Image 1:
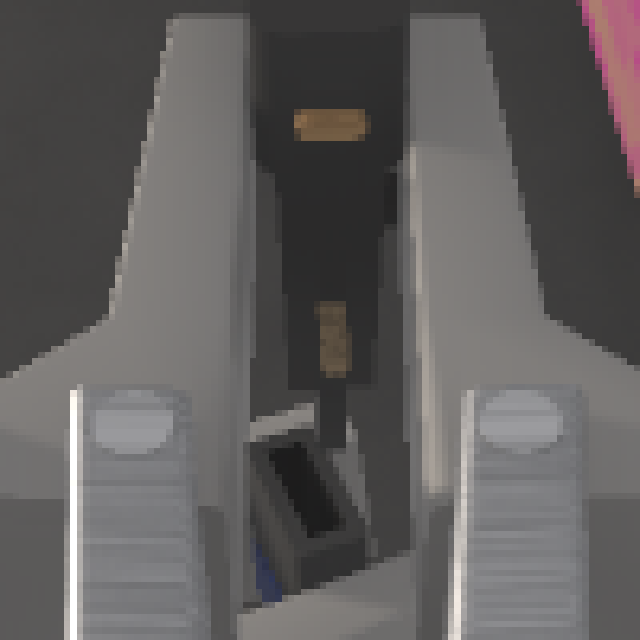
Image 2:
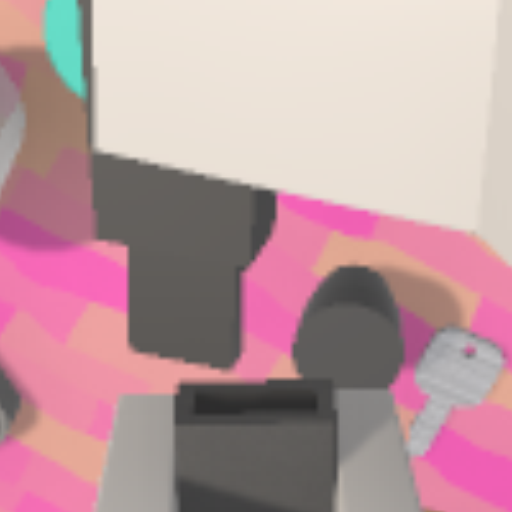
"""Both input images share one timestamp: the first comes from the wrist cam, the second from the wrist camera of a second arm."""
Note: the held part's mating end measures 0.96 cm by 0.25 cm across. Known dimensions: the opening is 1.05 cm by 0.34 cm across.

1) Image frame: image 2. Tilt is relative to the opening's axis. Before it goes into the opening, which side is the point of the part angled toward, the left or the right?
It's angled toward the left.
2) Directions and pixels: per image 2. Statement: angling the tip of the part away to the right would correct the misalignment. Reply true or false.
true
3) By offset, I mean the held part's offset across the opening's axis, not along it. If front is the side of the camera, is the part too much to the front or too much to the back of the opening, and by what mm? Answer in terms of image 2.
Too much to the back, 4.6 mm.
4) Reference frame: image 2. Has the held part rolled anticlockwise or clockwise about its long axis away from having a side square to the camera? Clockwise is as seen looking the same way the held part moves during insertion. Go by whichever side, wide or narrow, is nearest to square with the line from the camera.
Clockwise
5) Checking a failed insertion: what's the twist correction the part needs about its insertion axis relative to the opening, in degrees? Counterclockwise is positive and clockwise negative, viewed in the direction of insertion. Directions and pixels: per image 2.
19°
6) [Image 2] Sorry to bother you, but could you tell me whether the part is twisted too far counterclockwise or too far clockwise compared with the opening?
Clockwise
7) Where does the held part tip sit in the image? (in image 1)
[327, 411]
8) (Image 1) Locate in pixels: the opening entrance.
[305, 488]
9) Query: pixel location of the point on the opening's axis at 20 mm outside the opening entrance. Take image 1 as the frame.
[298, 337]
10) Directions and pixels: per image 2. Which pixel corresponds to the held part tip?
[185, 354]
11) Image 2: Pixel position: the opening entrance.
[255, 401]
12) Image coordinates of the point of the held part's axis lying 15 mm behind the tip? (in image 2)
[185, 201]
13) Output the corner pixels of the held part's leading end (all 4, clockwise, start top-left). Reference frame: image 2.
[142, 338], [239, 357], [230, 371], [132, 351]
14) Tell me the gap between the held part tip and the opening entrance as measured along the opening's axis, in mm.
2.1 mm
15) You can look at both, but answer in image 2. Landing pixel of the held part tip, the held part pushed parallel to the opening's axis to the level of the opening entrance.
[186, 374]
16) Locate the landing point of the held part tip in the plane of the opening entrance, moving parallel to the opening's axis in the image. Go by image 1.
[328, 426]
